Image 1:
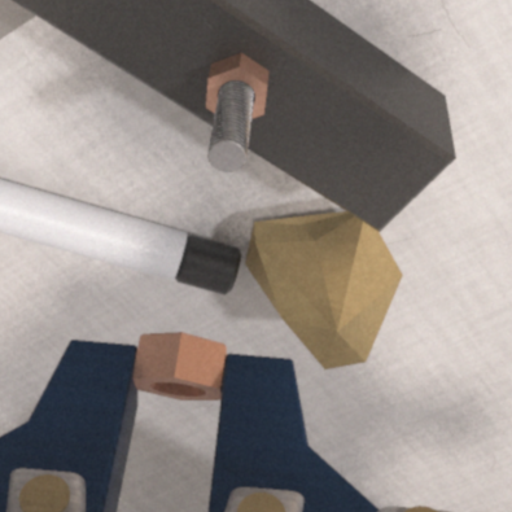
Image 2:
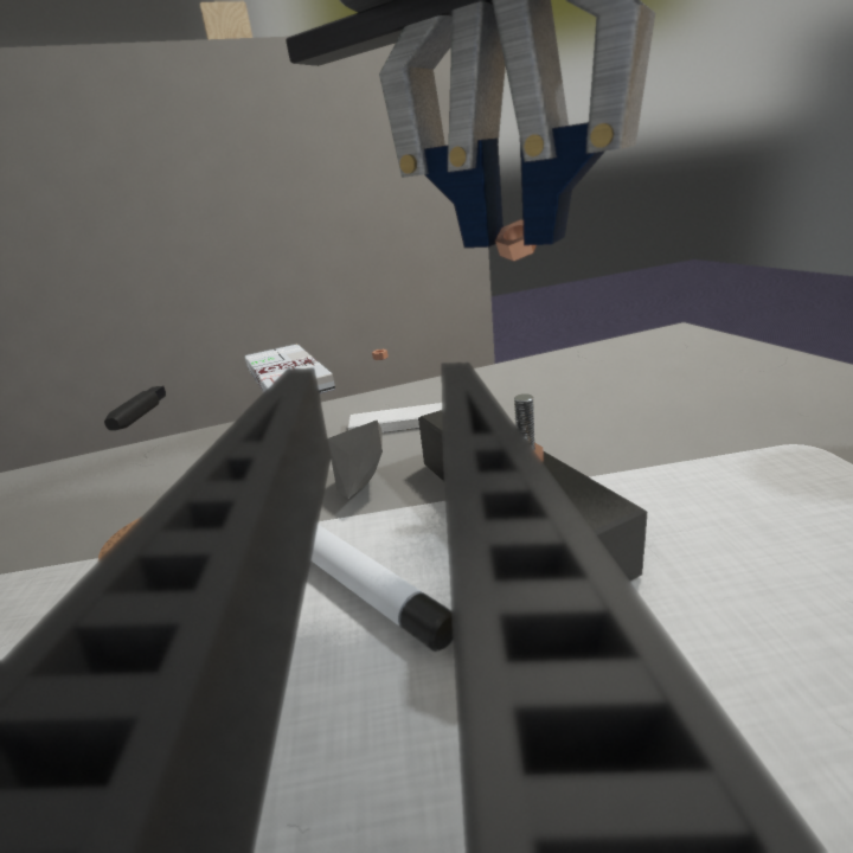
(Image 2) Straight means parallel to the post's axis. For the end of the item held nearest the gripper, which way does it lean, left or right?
left
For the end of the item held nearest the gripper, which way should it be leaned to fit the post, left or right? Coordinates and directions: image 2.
right
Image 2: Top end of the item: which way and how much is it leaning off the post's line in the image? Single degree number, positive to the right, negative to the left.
-13°
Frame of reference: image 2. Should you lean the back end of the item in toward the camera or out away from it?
away
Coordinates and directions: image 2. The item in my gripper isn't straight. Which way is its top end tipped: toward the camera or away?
Toward the camera.
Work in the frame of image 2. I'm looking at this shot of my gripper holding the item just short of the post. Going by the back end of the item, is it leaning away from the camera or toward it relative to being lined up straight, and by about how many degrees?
Toward the camera, 27°
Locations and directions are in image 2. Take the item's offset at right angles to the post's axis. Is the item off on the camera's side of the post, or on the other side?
the other side
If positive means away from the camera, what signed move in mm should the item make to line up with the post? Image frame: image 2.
-3.5 mm
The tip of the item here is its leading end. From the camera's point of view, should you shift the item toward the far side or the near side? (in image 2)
The near side
